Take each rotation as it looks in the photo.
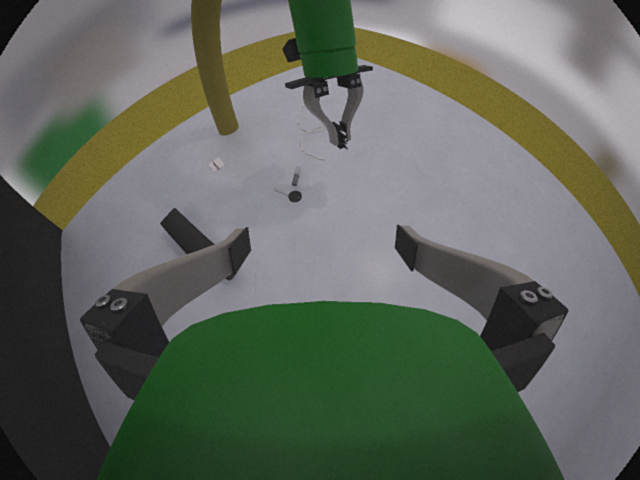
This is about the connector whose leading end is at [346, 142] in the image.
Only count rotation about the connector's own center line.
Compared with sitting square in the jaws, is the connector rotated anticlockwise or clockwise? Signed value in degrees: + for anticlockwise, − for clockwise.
7
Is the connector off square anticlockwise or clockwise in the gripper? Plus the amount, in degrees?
7° anticlockwise
